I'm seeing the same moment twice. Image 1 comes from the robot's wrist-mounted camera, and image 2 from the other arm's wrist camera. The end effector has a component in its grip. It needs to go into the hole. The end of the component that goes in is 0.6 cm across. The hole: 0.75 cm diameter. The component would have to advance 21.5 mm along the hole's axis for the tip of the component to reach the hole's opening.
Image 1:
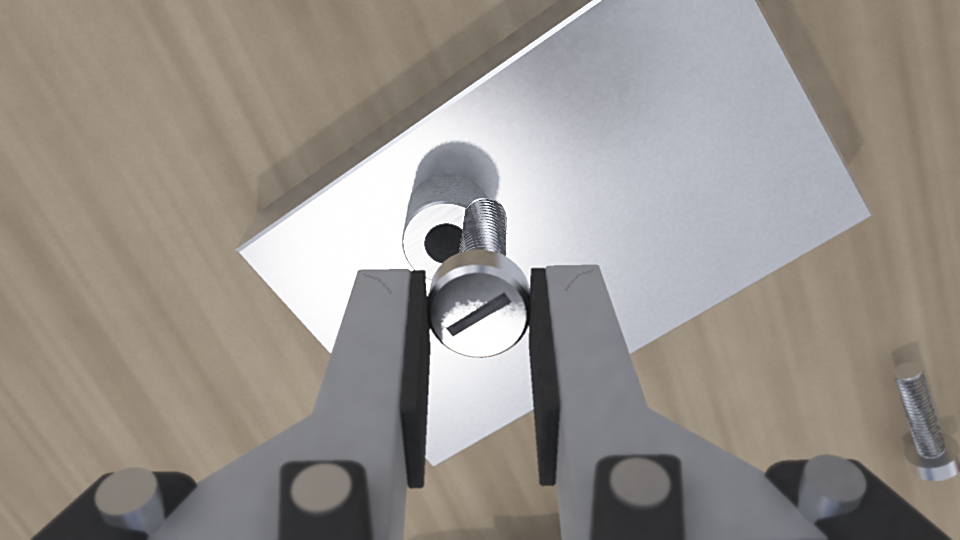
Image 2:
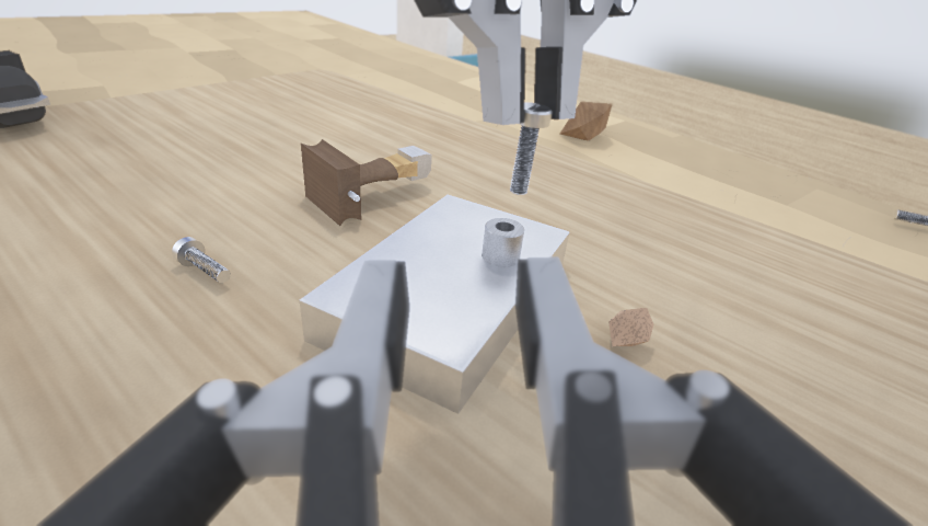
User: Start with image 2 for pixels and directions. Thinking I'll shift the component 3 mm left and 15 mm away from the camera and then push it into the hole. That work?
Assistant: Yes. It's already straight, so go ahead.
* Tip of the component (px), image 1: (485, 216)
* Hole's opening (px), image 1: (446, 243)
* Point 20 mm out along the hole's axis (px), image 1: (442, 300)
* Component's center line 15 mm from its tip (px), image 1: (481, 264)
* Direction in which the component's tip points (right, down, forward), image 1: [0.03, -0.44, 0.90]
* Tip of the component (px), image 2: (518, 191)
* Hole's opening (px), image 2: (504, 226)
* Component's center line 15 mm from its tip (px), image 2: (526, 147)
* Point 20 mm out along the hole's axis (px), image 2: (511, 177)
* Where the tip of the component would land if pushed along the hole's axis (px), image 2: (510, 247)
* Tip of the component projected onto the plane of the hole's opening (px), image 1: (483, 164)
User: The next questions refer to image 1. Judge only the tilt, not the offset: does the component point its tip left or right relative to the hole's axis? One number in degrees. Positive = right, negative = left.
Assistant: 2
